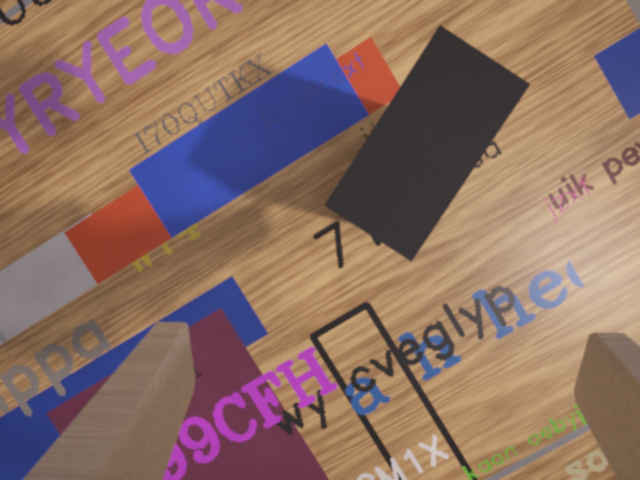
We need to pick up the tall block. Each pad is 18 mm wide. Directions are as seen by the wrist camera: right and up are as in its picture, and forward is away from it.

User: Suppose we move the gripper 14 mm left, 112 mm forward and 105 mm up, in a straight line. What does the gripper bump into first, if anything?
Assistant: The tall block

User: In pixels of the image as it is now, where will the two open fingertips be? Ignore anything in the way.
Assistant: [226, 55] and [412, 56]

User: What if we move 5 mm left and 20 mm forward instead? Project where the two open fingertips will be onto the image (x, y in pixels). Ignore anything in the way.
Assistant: [191, 334] and [517, 342]

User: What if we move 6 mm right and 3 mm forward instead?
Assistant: [223, 349] and [602, 358]

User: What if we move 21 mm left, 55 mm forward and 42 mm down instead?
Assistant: [169, 442] and [421, 450]

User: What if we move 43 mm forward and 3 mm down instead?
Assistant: [229, 330] and [503, 336]
